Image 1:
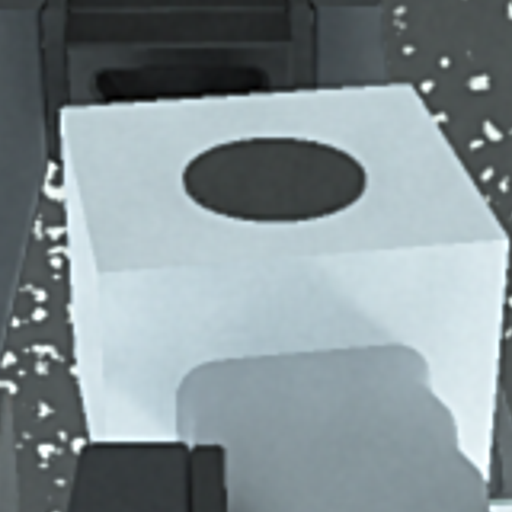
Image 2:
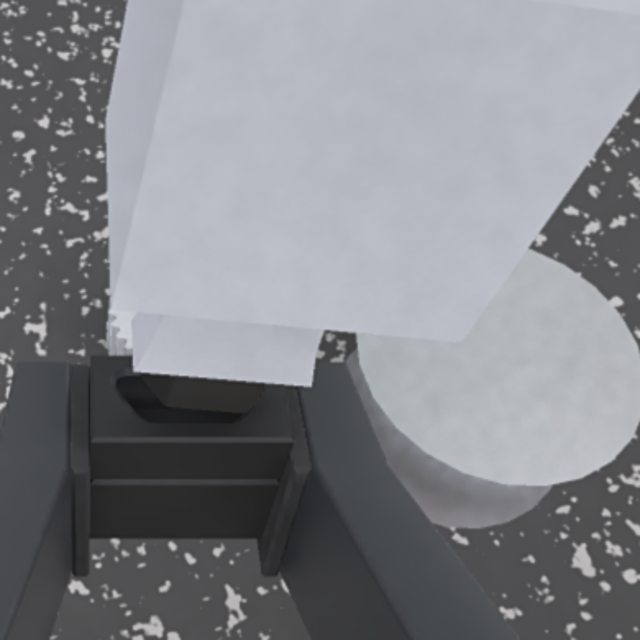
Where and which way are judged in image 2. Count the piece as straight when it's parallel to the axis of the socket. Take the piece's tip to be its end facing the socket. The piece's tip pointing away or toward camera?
toward
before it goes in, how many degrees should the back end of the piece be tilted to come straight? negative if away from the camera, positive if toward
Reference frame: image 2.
+3.2°
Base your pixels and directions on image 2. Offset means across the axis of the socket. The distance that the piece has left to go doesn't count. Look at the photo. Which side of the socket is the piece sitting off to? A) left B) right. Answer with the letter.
B
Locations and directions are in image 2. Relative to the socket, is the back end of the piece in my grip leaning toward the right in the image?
Yes
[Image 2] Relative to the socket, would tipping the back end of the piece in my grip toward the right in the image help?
No
